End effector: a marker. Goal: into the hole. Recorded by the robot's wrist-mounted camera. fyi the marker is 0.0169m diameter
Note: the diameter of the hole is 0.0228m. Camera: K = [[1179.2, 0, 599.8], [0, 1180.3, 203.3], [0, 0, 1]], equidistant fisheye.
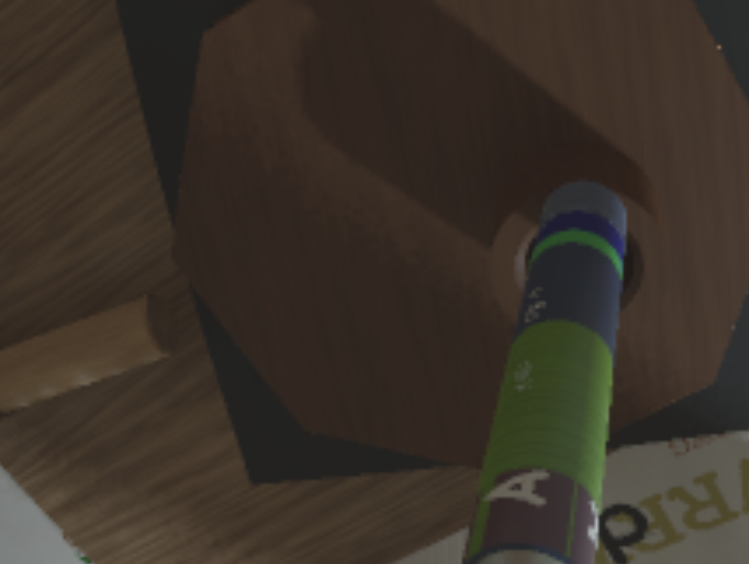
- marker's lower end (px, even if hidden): [584, 217]
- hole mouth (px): [579, 269]
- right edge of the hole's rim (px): [634, 266]
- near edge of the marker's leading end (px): [582, 183]
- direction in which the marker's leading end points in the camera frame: [0.06, -0.45, 0.89]
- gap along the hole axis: 2.8 mm
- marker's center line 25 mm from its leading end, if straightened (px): [587, 272]
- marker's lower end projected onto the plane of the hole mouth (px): [584, 211]
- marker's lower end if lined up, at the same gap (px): [579, 275]
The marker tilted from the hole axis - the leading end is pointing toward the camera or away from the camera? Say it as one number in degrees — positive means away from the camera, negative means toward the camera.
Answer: -4
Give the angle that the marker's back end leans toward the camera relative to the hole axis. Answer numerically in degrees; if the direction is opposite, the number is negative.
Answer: -4
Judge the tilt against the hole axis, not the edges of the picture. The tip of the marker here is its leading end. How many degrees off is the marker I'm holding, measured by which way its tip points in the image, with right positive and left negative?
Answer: 6°
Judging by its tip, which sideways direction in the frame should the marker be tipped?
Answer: Left
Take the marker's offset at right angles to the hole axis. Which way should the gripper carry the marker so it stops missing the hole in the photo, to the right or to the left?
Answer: It should carry it to the left.
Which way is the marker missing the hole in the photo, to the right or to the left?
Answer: It's missing it to the right.
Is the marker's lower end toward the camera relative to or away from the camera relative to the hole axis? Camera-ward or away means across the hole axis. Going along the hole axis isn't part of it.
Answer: toward
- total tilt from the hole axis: 7°
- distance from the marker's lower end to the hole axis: 12.9 mm
